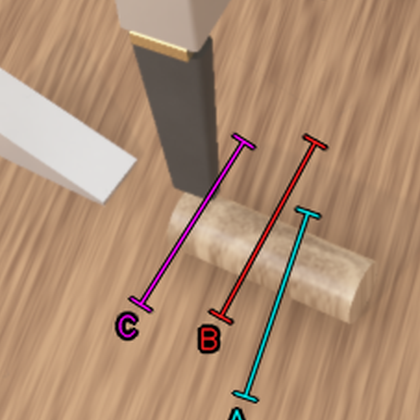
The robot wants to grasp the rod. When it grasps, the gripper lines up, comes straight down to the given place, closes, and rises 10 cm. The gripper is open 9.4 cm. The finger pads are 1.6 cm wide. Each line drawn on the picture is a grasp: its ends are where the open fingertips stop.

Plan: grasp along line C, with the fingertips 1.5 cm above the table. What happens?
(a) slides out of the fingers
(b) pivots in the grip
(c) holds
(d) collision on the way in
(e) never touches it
c
